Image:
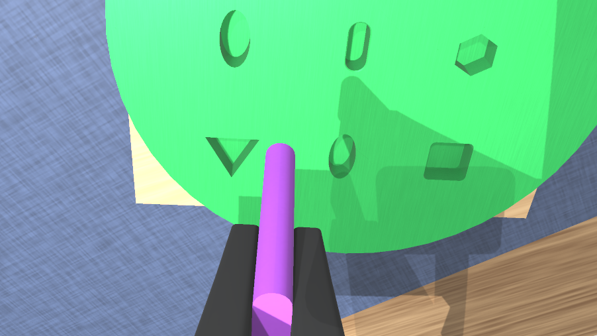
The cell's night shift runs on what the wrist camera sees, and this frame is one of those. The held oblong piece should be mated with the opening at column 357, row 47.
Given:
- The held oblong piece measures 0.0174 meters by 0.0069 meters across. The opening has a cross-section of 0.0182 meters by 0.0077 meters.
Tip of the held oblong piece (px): [279, 174]
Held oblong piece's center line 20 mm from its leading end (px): [276, 228]
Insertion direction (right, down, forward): [-0.06, -0.57, 0.82]
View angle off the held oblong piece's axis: 35°
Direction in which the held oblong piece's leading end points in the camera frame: [-0.01, -0.59, 0.81]
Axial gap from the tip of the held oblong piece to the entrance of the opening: 87.4 mm
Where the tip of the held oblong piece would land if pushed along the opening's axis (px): [274, 37]
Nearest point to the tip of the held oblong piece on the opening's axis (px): [402, 185]
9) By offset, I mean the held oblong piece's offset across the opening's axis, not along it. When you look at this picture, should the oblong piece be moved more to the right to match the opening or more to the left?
right
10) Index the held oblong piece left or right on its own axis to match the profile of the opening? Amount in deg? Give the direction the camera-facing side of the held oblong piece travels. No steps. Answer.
Right, 1°
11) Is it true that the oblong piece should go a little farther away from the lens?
Yes
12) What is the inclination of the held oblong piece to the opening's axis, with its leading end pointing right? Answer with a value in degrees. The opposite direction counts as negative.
3
